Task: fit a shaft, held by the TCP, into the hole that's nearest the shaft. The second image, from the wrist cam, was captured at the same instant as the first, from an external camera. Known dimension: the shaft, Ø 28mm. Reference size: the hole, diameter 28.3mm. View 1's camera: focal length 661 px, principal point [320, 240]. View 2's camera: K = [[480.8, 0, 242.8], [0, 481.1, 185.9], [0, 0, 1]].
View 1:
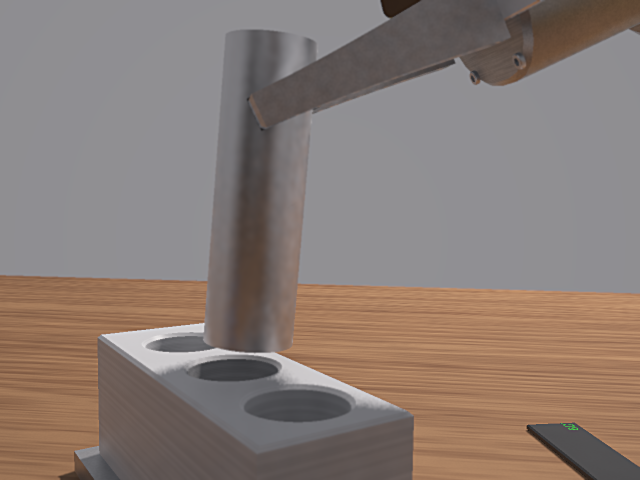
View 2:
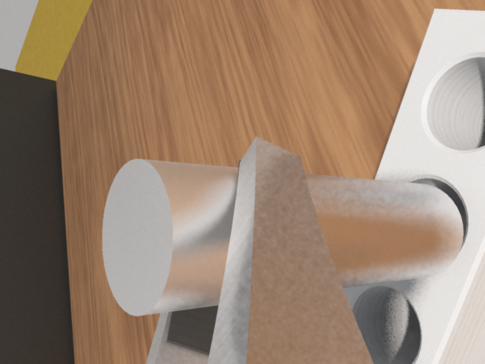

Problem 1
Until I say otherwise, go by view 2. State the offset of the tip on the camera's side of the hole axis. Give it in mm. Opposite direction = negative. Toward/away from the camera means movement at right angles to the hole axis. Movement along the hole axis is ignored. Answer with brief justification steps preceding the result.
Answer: View 2: tip at [417, 230], hole at [421, 222]
View 1: tip at [248, 341], hole at [233, 366]
Let g be the gap along the axis, d the offset away from view 2's camera, and s the offset downward in view 2
s ≈ 2.6 mm
In view 2 it looks 0.8 mm out along the axis: 0.55 g + 0.84 d - 0.01 s = 0.8
In view 1 it looks 7.8 mm out along the axis: 0.96 g - 0.19 d - 0.19 s = 7.8
Solving: g = 7.8 mm, d = -4.1 mm
=> 4.1

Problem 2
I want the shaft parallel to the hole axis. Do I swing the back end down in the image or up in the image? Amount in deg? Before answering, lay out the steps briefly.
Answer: Tip at [417, 230]
50 mm back along its center line: [300, 232]
If it were straight, that would be at [294, 219]
The difference has a component of 12.5 px down in the image
At about 4.22 px/mm, that's 12.5 / 4.22 = 3.0 mm
Its back end leans asin(3.0 / 50) = 3° that way, so its tip points up in the image
=> Up, 3 deg

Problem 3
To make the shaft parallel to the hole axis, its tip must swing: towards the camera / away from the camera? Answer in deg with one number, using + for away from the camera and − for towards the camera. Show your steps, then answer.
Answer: Tip at [417, 230]
50 mm back along its center line: [300, 232]
If it were straight, that would be at [294, 219]
The difference has a component of 6.5 px towards the camera
At about 2.89 px/mm, that's 6.5 / 2.89 = 2.2 mm
Its back end leans asin(2.2 / 50) = 3° that way, so its tip points away from the camera
=> -3
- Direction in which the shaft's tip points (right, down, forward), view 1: [-0.09, 0.99, 0.08]
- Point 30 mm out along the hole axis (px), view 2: [359, 215]
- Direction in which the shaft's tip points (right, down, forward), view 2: [0.78, 0.04, 0.63]
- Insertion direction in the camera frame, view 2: [0.80, 0.10, 0.59]
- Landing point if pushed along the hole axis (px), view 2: [432, 231]
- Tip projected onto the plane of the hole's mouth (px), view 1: [248, 365]
